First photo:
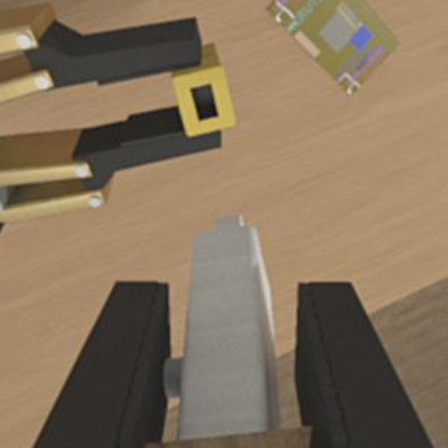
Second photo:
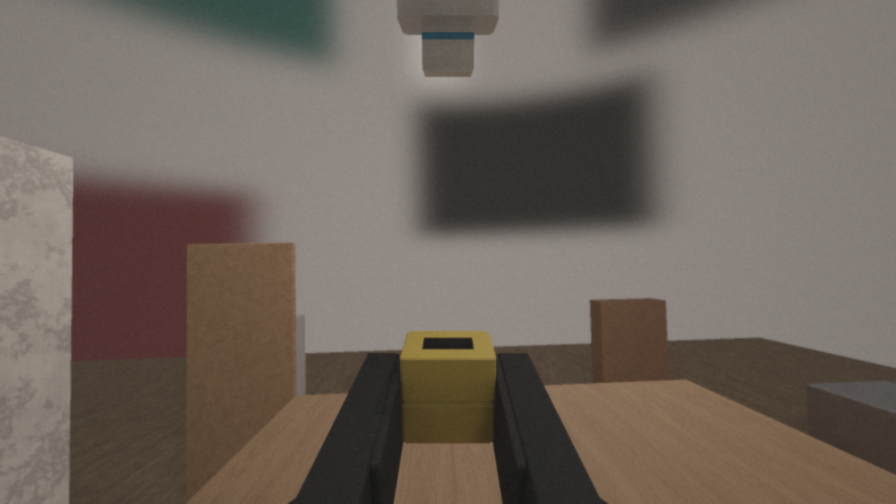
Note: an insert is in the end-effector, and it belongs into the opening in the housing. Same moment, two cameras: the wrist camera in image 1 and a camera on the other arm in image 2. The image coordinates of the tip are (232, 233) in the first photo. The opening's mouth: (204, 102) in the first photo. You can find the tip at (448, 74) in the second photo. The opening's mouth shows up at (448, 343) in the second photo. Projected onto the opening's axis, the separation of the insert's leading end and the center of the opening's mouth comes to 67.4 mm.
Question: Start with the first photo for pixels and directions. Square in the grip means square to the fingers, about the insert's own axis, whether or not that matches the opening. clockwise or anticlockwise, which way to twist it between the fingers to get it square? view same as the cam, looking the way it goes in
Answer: clockwise
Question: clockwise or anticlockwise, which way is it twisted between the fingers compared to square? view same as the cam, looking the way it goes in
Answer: anticlockwise
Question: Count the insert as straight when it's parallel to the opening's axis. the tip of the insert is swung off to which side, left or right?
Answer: right
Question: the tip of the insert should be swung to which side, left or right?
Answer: left
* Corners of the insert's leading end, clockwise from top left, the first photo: (215, 217), (239, 213), (248, 248), (225, 252)
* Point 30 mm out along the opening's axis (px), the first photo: (214, 148)
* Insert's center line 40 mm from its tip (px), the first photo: (234, 400)
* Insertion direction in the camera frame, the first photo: [-0.13, -0.51, 0.85]
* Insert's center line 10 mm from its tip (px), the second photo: (448, 26)
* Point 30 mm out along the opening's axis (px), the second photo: (448, 231)
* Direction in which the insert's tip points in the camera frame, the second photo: [0.00, 0.96, 0.29]
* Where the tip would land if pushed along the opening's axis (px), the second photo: (448, 343)
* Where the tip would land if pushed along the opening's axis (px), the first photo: (204, 102)
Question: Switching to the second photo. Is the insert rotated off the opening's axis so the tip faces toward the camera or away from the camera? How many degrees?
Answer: Away, 8°
